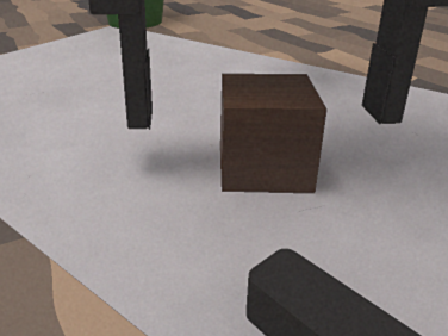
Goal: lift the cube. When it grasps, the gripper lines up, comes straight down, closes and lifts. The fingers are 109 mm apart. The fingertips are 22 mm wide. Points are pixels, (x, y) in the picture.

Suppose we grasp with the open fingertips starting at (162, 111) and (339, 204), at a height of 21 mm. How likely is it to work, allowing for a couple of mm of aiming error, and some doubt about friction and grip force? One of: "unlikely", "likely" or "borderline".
unlikely
